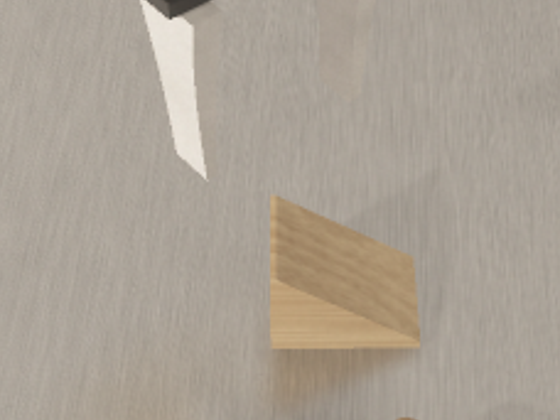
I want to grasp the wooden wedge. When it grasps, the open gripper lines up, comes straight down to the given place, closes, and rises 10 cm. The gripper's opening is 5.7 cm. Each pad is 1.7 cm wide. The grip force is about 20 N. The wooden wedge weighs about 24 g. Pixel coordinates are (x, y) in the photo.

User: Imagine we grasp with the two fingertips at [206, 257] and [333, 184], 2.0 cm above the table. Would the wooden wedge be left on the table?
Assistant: Yes.
